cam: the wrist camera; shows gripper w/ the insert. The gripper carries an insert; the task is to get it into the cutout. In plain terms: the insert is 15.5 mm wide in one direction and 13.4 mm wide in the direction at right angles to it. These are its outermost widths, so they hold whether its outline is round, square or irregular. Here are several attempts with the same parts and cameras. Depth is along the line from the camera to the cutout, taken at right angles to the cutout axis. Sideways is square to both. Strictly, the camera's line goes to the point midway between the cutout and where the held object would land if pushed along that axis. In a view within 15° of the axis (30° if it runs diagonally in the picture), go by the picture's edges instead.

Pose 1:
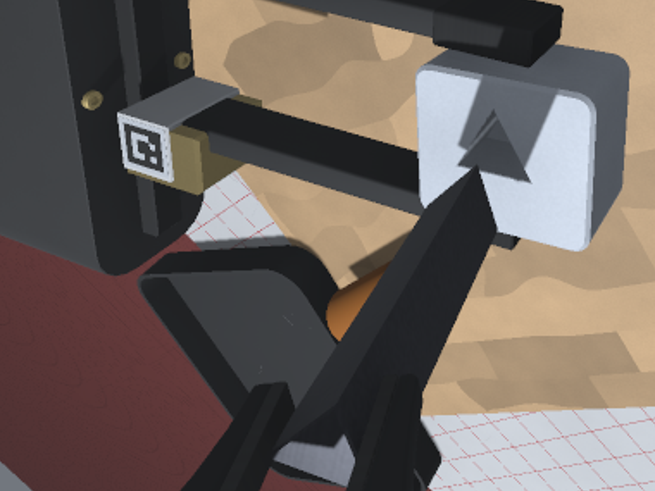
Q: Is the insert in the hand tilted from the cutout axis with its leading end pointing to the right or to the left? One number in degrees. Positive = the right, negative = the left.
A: -9

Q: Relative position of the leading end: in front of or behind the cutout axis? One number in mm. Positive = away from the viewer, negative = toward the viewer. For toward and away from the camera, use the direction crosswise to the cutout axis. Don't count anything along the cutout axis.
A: 5
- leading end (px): (468, 198)
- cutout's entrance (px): (493, 153)
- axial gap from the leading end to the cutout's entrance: 10 mm

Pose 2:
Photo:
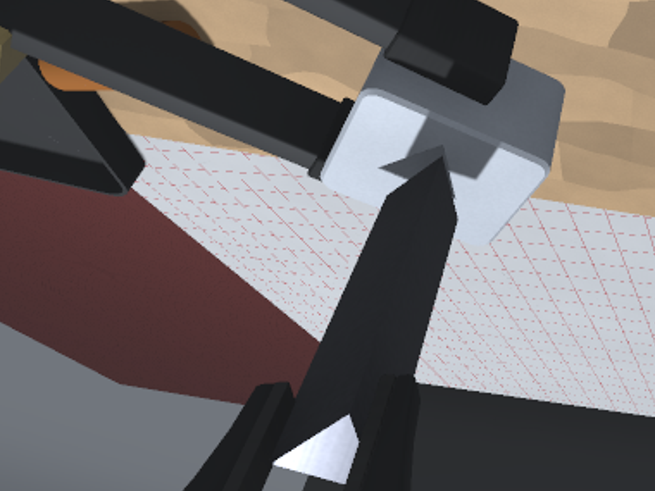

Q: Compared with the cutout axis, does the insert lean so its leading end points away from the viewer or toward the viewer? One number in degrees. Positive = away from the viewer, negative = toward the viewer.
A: 20

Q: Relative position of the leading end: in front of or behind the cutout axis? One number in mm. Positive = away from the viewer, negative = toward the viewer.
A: -2

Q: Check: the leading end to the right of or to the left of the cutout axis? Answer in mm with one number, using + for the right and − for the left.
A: 2
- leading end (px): (429, 189)
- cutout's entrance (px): (425, 171)
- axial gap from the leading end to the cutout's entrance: 5 mm

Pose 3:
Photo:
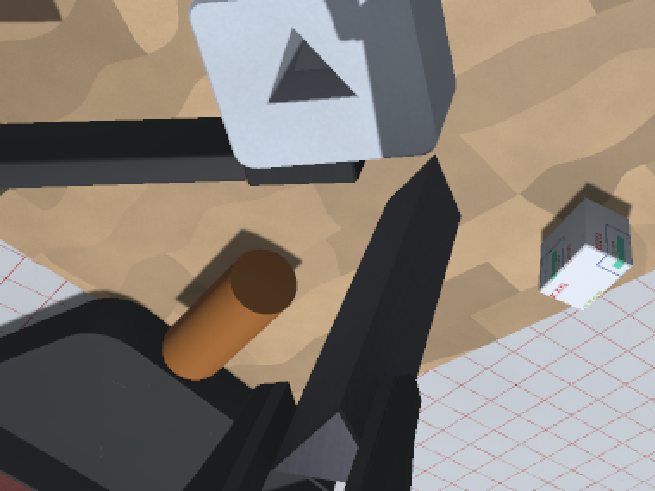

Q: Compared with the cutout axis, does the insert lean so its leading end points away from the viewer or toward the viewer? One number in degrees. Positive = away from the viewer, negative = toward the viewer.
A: 2

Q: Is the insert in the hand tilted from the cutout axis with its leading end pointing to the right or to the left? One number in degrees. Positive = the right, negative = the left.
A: 1

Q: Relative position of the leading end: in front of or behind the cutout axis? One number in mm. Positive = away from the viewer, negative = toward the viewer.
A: 12

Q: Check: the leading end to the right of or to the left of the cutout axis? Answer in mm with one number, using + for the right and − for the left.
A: 31
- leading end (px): (428, 189)
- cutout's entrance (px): (305, 76)
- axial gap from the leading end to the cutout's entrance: 0 mm

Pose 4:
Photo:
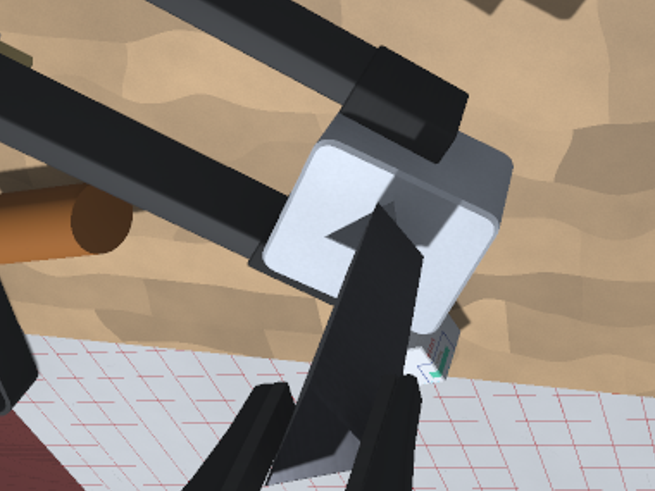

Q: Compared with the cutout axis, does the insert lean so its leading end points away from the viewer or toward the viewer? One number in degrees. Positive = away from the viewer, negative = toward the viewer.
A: 16

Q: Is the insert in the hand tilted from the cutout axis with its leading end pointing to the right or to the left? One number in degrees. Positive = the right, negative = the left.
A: -3

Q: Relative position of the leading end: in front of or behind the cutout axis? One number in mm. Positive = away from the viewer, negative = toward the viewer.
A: -2

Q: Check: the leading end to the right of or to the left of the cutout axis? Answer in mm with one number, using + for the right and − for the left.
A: 2
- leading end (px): (383, 241)
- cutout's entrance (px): (373, 237)
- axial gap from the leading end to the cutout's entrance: 2 mm

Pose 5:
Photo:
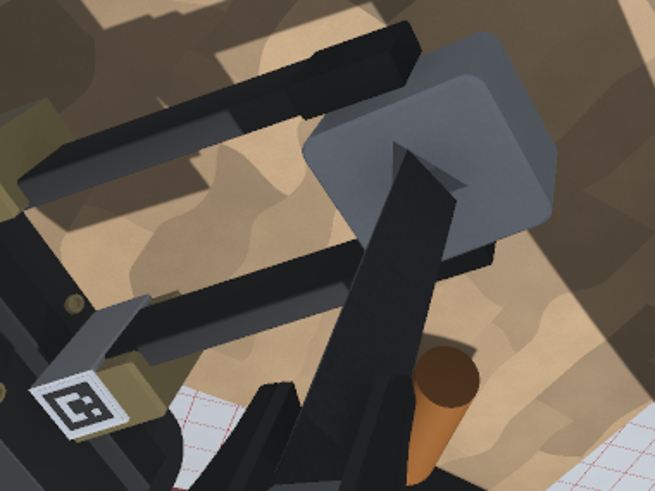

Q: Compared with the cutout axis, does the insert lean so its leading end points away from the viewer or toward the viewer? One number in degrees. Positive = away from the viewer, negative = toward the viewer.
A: -1

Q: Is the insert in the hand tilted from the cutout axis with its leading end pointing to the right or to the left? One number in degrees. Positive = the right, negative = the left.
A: -2

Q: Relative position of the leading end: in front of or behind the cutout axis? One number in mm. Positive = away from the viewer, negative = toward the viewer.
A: 0
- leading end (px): (416, 184)
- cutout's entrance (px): (417, 181)
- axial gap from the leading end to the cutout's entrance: 1 mm

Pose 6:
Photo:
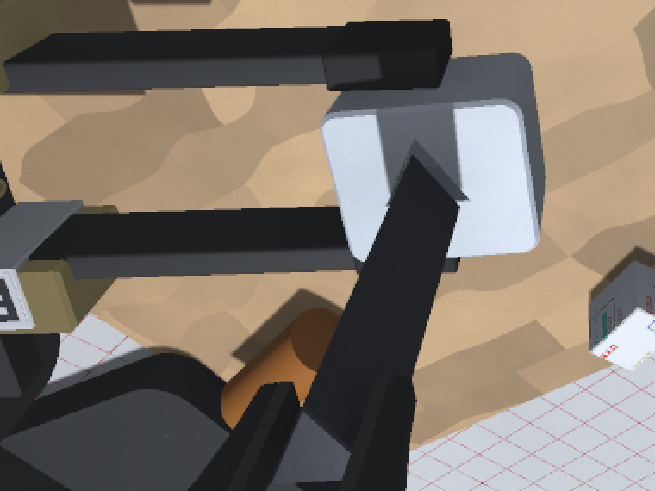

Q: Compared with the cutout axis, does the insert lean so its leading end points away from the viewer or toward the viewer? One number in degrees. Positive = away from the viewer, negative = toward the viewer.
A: 0

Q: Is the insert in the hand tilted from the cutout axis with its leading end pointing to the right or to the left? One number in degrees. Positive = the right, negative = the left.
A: 0

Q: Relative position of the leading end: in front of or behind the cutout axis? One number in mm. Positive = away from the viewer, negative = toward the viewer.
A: 0

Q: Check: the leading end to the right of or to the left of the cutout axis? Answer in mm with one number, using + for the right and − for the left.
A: 0
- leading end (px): (420, 190)
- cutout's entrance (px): (423, 182)
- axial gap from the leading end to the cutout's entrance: 3 mm

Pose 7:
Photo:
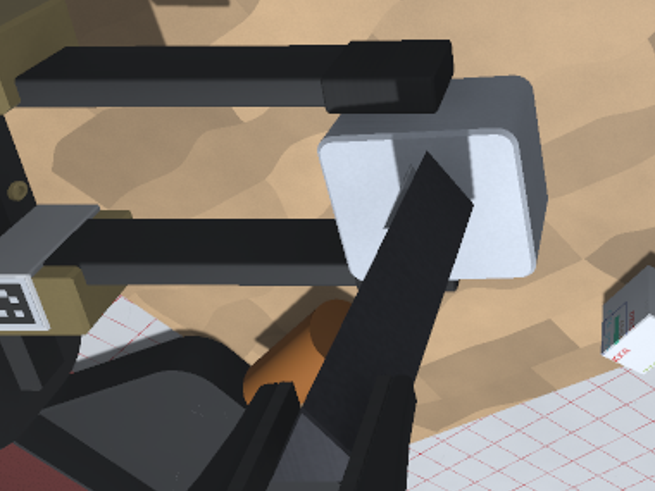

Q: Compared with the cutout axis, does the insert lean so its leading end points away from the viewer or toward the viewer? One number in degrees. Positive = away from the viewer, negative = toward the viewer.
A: 1

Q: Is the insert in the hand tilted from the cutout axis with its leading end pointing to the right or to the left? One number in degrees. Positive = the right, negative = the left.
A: 0

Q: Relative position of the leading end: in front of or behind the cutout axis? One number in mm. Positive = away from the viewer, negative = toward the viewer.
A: -7

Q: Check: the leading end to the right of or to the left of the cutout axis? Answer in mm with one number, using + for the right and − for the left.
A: 1
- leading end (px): (434, 186)
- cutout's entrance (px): (419, 206)
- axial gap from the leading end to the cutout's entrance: 1 mm

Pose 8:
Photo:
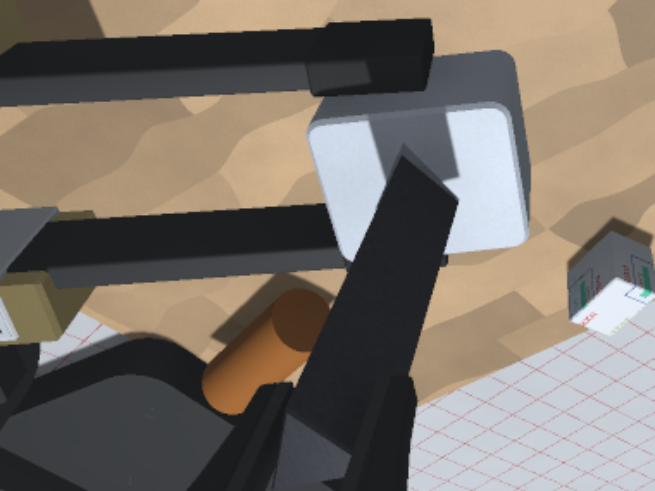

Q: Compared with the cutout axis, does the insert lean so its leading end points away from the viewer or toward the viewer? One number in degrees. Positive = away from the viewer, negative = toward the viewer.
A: 2

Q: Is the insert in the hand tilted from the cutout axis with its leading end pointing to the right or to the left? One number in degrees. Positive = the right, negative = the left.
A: 4

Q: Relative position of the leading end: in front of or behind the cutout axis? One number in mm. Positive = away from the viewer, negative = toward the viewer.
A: -1

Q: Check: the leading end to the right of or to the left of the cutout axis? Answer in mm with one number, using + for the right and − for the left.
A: 1
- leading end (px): (416, 190)
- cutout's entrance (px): (412, 184)
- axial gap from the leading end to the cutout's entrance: 3 mm
